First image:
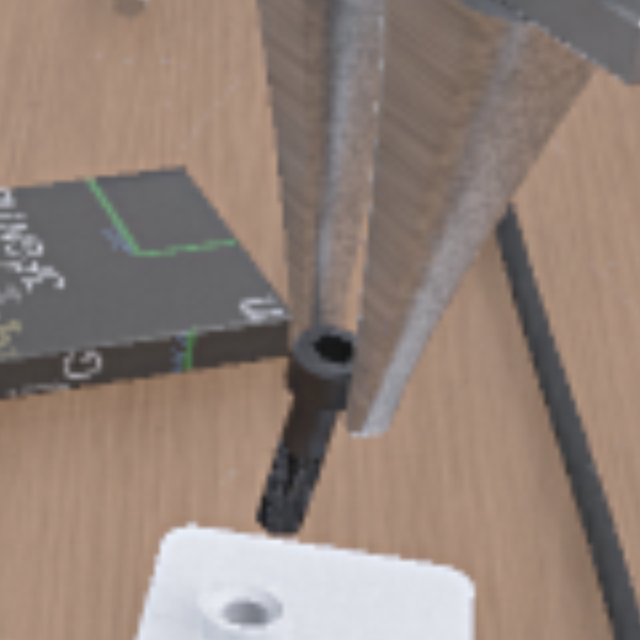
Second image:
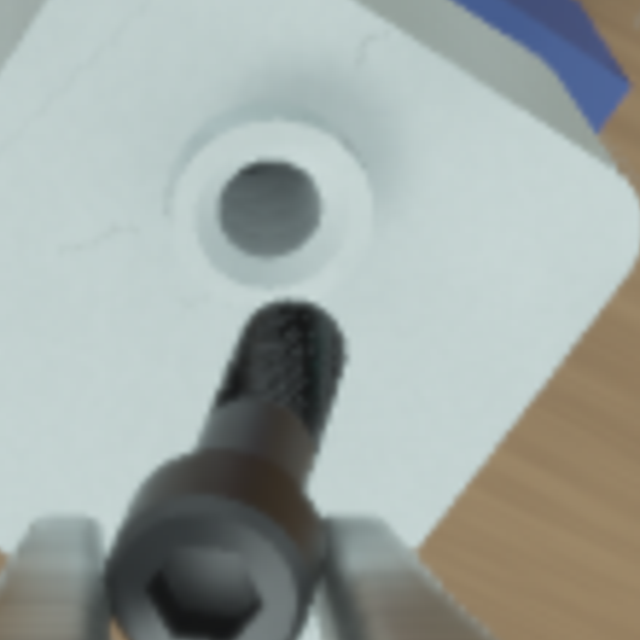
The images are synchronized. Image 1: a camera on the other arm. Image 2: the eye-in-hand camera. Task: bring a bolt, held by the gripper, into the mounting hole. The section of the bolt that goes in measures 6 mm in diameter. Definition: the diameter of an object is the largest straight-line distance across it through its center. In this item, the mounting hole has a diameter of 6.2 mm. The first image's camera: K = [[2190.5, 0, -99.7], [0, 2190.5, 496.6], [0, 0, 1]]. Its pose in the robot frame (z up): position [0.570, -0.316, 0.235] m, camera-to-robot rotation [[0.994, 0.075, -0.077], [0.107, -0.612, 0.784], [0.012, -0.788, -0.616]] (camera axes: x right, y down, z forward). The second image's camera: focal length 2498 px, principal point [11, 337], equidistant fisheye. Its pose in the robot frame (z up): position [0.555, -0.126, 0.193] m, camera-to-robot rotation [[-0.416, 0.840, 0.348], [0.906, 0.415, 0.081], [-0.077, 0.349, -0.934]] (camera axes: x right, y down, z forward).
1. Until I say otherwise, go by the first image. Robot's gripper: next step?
Tilt the bolt's back end 7 degrees left and 12 degrees to the far side, pivoting on its tip. Shift the bolt 2.3 mm left and 1.5 mm to the near side. Then guide it straight in.
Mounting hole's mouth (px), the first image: [246, 605]
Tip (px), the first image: [278, 520]
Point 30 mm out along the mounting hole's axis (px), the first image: [276, 400]
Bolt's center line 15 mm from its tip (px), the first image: [306, 434]
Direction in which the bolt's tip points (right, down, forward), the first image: [-0.10, 0.69, 0.72]
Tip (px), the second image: [293, 346]
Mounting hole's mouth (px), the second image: [272, 217]
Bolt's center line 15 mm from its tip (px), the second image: [251, 464]
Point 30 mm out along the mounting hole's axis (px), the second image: [333, 442]
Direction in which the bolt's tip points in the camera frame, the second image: [0.24, -0.38, 0.90]
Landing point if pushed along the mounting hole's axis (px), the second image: [271, 262]
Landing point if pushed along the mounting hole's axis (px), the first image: [266, 601]

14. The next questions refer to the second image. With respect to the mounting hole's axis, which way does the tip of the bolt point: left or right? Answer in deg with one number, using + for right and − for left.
13
